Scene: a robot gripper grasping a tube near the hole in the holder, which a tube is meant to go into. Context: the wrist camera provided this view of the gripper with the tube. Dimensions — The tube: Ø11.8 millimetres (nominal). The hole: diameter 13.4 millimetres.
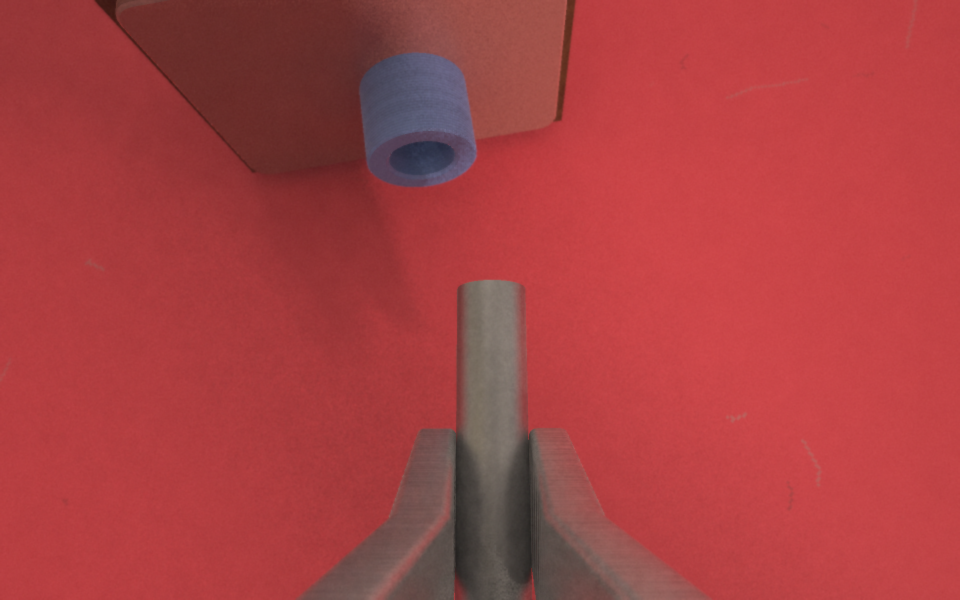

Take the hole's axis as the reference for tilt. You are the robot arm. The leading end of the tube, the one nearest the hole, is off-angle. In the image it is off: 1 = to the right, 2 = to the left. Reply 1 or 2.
1
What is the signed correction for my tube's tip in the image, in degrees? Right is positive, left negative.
-8°
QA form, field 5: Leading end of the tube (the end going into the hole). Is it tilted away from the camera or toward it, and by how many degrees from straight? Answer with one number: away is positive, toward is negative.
-2°
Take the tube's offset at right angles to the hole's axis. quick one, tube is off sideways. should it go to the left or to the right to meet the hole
to the left
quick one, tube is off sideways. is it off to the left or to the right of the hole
to the right
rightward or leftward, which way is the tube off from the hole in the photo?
rightward
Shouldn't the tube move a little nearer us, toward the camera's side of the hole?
No
